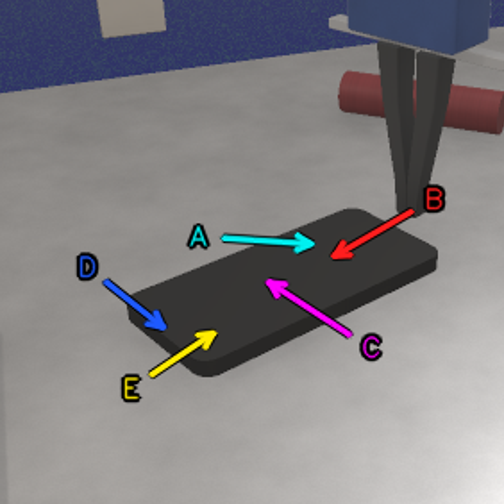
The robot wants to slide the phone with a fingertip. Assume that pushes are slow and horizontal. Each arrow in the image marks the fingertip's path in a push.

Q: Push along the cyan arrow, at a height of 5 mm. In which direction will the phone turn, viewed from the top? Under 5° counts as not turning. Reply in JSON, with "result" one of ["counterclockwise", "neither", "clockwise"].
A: {"result": "clockwise"}
